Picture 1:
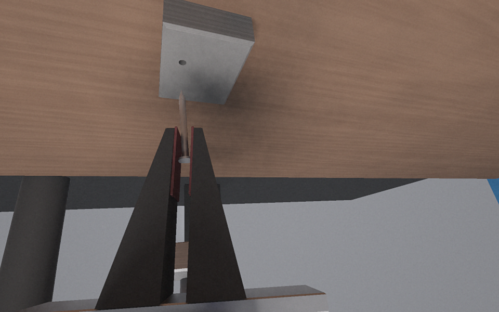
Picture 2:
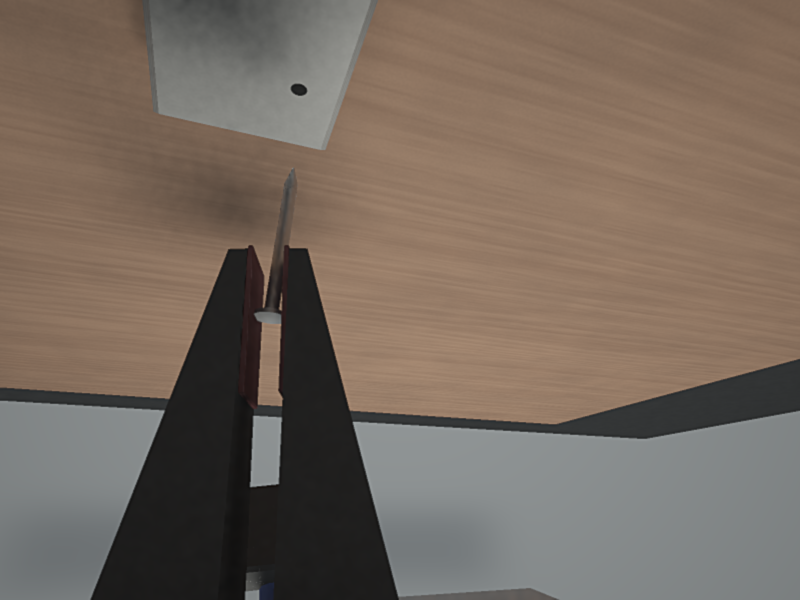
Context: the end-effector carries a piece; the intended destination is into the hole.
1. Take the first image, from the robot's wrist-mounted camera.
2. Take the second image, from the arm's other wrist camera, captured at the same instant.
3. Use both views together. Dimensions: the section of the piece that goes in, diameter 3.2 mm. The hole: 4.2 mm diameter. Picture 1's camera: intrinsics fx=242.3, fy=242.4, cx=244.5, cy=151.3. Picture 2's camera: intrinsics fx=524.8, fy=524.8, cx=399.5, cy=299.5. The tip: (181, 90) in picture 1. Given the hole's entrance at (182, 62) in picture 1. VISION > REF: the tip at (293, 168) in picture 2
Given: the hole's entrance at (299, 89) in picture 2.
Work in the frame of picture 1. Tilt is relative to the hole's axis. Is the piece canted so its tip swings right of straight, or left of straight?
Left
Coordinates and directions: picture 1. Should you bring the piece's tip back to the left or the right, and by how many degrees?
The right, 3°
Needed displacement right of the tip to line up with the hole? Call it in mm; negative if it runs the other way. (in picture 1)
0.5
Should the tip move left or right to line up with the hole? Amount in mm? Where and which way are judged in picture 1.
Right, 0.5 mm
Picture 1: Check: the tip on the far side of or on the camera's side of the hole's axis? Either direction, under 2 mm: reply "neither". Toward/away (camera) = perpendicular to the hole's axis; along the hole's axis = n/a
Camera's side
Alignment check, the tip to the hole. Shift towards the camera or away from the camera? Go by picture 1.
Away
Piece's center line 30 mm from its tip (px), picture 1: (184, 143)
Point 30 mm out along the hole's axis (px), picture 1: (182, 108)
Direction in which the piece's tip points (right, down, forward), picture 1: [-0.14, -0.93, 0.35]
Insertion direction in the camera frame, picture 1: [-0.09, -0.93, 0.37]
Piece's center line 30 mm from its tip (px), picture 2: (276, 280)
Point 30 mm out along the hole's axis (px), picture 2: (289, 190)
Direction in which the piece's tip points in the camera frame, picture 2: [0.05, -0.92, 0.40]
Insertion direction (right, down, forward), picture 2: [0.00, -0.92, 0.39]
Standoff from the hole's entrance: 21.3 mm
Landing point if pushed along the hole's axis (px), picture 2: (300, 99)
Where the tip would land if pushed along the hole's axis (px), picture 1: (181, 58)
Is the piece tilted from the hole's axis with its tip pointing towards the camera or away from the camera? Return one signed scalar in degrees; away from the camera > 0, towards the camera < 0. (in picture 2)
0
